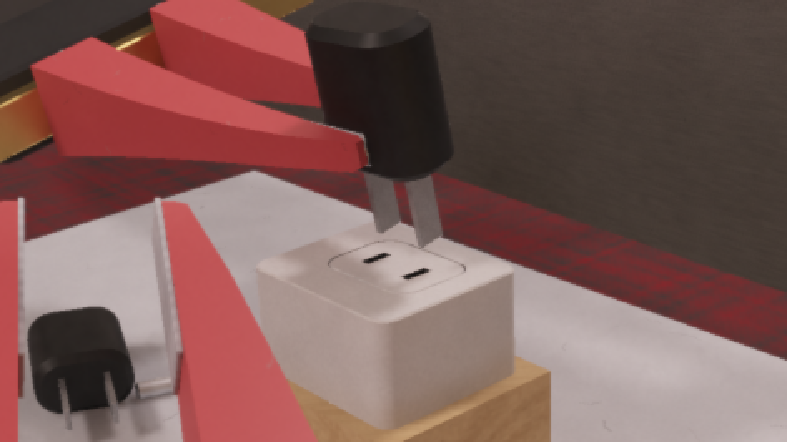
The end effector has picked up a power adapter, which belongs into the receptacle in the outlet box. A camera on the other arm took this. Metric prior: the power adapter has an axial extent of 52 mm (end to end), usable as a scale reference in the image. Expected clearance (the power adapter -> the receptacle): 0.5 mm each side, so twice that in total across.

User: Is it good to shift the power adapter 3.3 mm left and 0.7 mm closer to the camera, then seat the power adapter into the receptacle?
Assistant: Not yet. Swing the power adapter's top 9° right and 7° farther from the camera, pivoting on its leading end. Then make that move, and slide it straight in.

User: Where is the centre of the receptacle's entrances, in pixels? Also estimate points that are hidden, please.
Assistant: (395, 265)

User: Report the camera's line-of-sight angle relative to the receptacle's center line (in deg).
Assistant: 67

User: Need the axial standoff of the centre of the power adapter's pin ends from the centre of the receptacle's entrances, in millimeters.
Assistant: 7.1

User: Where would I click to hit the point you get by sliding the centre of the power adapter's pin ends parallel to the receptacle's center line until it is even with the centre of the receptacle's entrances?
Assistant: (410, 264)
